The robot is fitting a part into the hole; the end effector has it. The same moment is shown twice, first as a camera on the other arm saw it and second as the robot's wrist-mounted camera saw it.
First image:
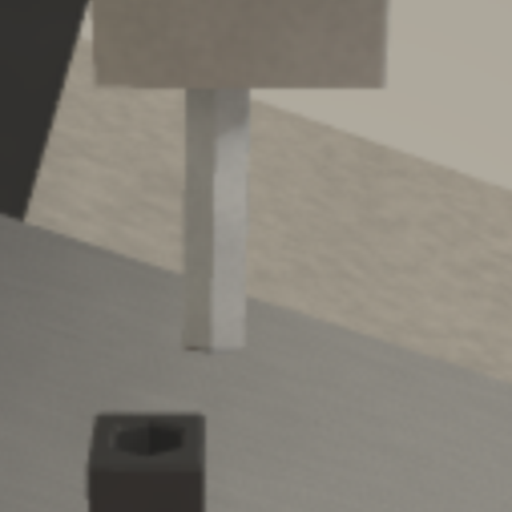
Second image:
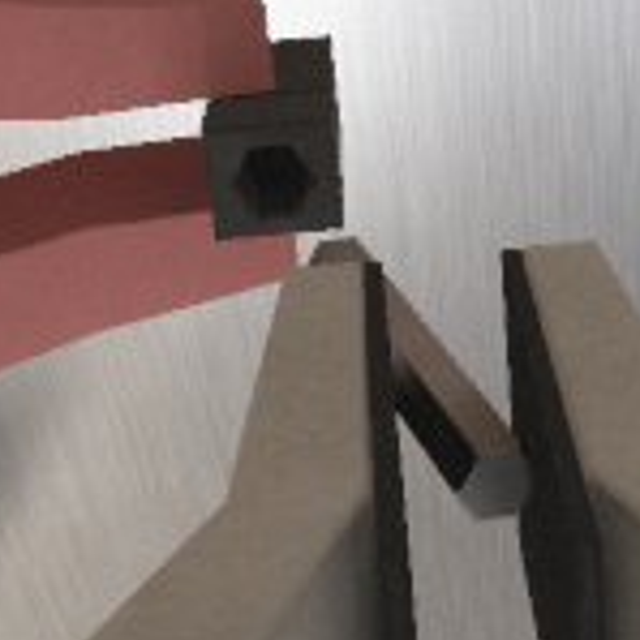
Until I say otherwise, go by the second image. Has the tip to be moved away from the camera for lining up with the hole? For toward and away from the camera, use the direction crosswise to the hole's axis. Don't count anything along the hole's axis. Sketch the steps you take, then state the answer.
The second image: tip at [337, 267], hole at [272, 181]
The first image: tip at [213, 348], hole at [147, 437]
Let g be the gap along the axis, d the offset away from the second image's camera, and s the offset to the right in the second image
s ≈ 4.5 mm
In the second image it looks 5.2 mm out along the axis: 0.32 g + 0.95 d - 0.06 s = 5.2
In the first image it looks 6.2 mm out along the axis: 0.9 g - 0.08 d + 0.42 s = 6.2
Solving: g = 5.1 mm, d = 4.0 mm
Answer: No
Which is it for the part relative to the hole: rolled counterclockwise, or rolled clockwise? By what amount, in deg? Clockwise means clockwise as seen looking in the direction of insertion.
Clockwise, 3°
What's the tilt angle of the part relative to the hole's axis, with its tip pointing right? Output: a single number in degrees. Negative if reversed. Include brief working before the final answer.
Tip at [337, 267]
30 mm back along its center line: [490, 473]
If it were straight, that would be at [340, 485]
The difference has a component of 150.1 px right
At about 19.72 px/mm, that's 150.1 / 19.72 = 7.6 mm
Its tail end leans asin(7.6 / 30) = 15° that way, so its tip points left
Answer: -15
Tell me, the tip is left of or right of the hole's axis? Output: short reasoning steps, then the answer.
Tip at [337, 267], hole at [272, 181]
Gap along the axis ≈ 5.1 mm
Pushed straight in, it lands at [337, 240]
Its miss has a component of 66.1 px right
Scale that way ≈ 14.8 px/mm
Offset = 66.1 / 14.8 = 4.5 mm
Answer: Right
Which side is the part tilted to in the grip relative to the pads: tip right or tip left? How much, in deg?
Left, 15°
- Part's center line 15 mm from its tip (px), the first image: [217, 128]
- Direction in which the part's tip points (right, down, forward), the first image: [-0.03, 0.96, 0.27]
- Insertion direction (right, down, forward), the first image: [-0.01, 0.86, 0.51]
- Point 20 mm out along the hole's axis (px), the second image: [263, 294]
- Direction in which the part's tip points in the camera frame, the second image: [-0.30, -0.41, 0.86]
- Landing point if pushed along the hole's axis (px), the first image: [213, 414]
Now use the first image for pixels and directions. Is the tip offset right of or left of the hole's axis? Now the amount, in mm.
Right, 4.7 mm
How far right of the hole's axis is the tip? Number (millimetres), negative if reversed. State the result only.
4.7
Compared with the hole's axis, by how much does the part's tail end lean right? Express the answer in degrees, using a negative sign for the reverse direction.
2
